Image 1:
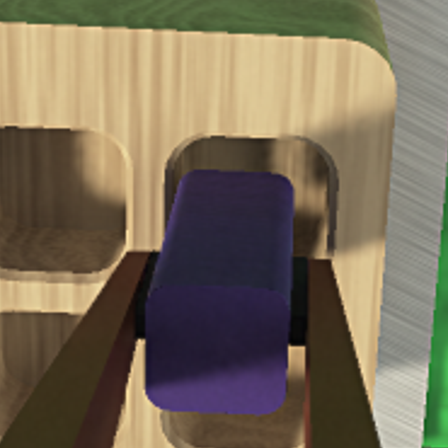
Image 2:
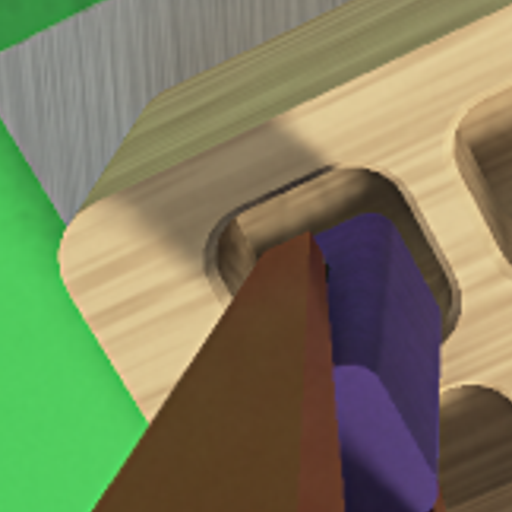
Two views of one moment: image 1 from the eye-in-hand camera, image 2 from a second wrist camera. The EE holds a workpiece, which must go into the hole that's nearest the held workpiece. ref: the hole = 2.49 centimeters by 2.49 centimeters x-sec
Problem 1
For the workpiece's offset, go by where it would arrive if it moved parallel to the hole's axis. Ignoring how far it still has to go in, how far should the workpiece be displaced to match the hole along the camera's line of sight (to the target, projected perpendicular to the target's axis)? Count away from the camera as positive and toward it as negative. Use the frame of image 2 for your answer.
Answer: -1.1 mm
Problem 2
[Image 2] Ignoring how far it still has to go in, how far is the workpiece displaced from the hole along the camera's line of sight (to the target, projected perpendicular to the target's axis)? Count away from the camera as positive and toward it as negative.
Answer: +1.1 mm
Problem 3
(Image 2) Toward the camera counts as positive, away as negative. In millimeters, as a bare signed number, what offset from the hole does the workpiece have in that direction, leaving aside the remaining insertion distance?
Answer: -1.1
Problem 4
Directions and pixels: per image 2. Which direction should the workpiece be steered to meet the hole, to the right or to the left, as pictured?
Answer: It should be steered to the left.
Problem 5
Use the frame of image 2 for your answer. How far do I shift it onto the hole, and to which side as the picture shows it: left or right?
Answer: 2.4 mm to the left
